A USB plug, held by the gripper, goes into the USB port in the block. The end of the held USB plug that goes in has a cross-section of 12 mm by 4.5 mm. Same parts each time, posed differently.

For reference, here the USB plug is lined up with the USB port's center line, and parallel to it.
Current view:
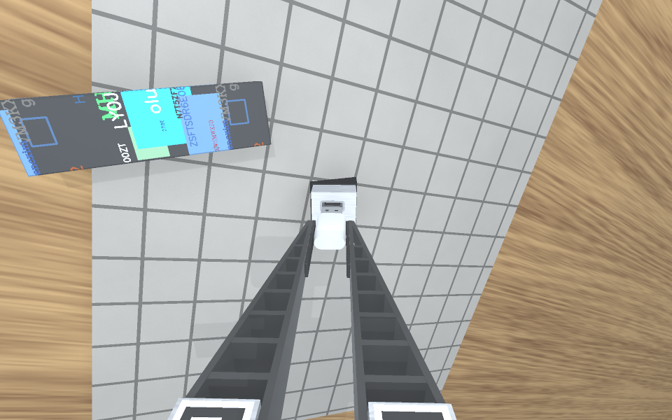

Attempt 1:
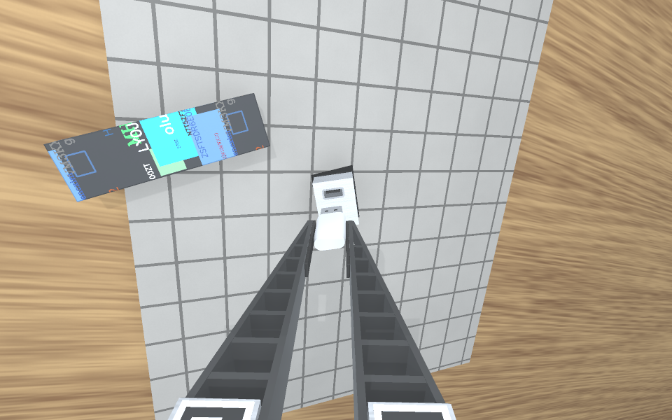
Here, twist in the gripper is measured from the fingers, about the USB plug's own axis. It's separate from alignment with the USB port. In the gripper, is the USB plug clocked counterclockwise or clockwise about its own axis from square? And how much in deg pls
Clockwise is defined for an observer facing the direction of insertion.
Counterclockwise, 9°

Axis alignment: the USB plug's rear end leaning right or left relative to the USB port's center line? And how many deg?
0°

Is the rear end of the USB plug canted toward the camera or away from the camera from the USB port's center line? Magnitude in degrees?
0°

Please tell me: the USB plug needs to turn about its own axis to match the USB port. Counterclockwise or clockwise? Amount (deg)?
0°
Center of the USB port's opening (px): (333, 193)

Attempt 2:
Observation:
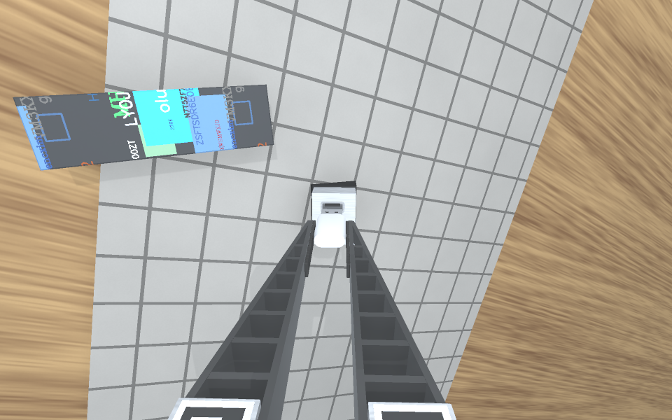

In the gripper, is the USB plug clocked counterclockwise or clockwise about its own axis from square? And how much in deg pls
0°

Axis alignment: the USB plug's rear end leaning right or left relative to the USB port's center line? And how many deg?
0°

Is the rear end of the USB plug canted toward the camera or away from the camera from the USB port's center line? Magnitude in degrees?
0°

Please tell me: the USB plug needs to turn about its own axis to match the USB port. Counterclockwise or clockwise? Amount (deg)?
0°
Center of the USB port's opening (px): (332, 207)

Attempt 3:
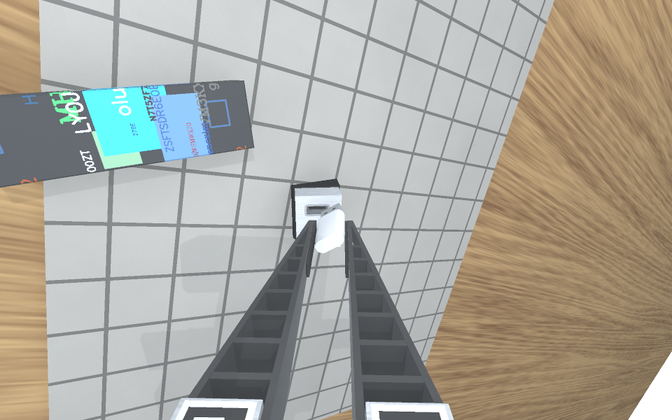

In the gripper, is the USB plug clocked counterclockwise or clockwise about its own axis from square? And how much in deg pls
Counterclockwise, 30°

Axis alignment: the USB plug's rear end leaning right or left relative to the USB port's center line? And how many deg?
Left, 8°

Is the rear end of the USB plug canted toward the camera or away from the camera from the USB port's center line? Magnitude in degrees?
Toward, 2°

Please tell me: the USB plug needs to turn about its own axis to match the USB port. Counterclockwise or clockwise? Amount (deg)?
Clockwise, 31°
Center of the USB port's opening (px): (317, 210)

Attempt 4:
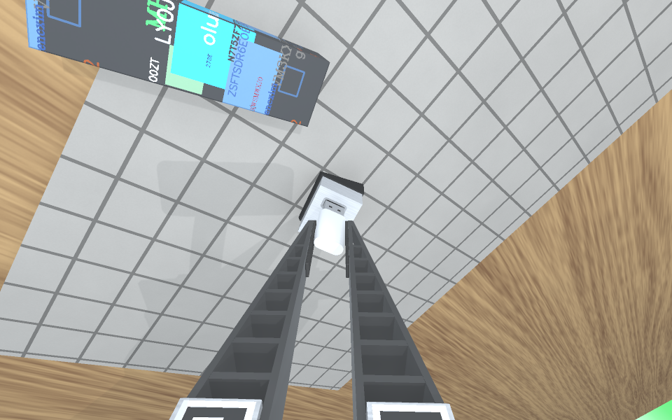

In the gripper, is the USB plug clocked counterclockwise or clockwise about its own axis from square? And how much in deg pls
Clockwise, 25°

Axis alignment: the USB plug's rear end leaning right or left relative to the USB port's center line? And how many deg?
0°

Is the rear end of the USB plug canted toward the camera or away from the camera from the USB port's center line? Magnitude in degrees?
0°

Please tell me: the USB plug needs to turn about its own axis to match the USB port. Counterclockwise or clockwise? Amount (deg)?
0°
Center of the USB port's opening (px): (333, 206)

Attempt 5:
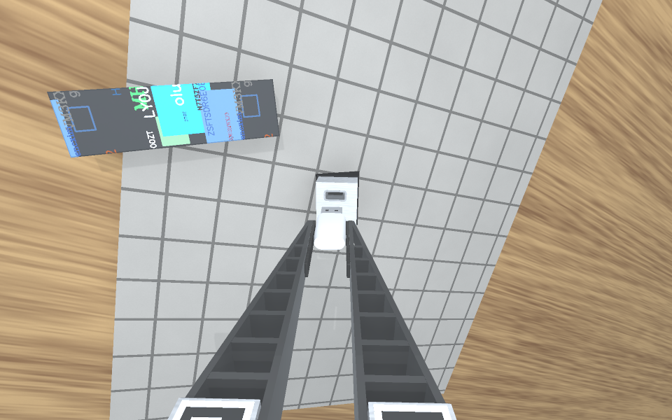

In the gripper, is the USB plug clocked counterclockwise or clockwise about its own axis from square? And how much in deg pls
0°

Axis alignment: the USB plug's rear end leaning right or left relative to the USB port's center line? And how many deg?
Right, 3°

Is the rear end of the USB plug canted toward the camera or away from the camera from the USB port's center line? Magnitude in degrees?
Away, 1°

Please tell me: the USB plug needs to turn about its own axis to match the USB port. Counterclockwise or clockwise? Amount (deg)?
0°
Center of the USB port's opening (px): (335, 195)

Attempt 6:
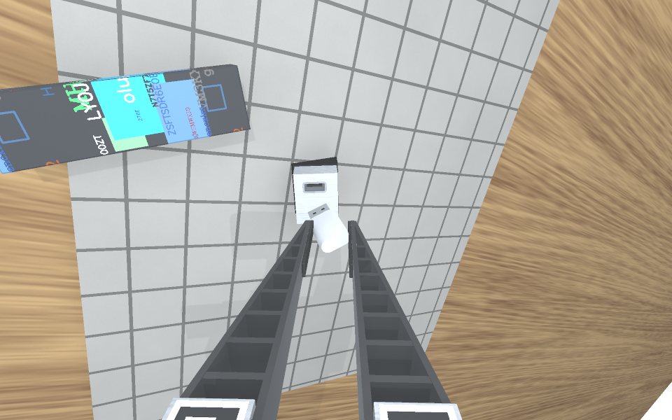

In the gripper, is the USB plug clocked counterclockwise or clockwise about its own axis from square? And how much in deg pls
Counterclockwise, 24°

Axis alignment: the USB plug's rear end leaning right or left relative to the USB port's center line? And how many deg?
Right, 11°

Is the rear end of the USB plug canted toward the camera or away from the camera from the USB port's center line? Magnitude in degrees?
Toward, 5°

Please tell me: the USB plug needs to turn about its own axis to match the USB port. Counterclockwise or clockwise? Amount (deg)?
Clockwise, 22°
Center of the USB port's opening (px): (314, 187)

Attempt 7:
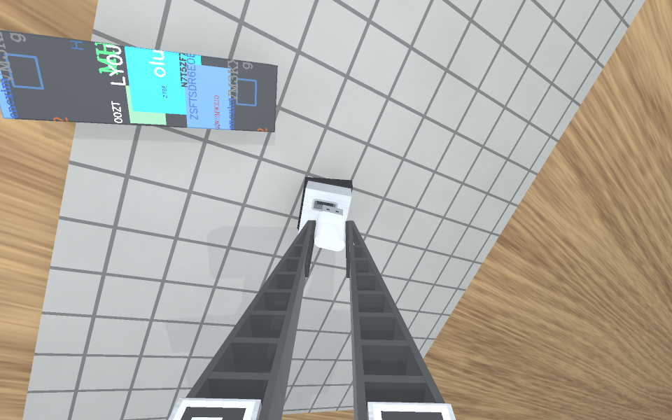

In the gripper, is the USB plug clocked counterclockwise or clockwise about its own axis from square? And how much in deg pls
Clockwise, 14°

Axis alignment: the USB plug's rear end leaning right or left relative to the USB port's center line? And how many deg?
0°

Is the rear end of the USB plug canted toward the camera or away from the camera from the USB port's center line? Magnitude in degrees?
0°

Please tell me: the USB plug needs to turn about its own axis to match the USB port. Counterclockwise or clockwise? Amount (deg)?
Counterclockwise, 3°
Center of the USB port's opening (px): (324, 206)
